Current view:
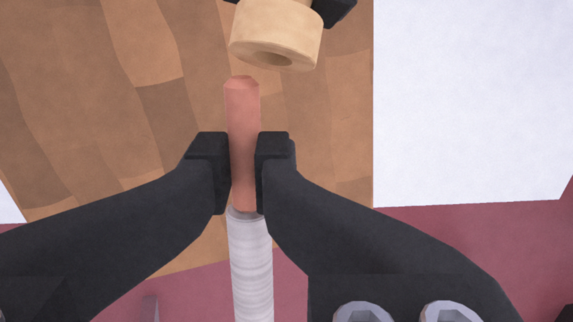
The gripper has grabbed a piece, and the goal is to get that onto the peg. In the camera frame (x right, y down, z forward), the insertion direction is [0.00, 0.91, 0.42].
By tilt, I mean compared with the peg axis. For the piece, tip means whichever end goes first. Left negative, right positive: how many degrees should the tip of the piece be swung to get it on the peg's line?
13°
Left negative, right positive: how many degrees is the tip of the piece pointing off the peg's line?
-13°
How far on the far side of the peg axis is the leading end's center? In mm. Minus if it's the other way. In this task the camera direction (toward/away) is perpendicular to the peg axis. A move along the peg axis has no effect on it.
-4.1
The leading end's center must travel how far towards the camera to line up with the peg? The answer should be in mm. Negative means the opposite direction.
-4.1
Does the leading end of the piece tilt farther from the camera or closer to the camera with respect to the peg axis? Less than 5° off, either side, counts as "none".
Closer
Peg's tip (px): (241, 77)
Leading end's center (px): (272, 59)
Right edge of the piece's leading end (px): (315, 68)
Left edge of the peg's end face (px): (230, 77)
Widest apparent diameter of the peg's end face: 21 px
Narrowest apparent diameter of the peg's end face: 4 px
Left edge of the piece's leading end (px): (228, 50)
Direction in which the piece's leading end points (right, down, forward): [-0.18, 0.98, -0.03]
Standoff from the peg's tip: 4.9 mm
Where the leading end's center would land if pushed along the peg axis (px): (272, 80)
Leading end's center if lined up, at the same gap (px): (239, 56)
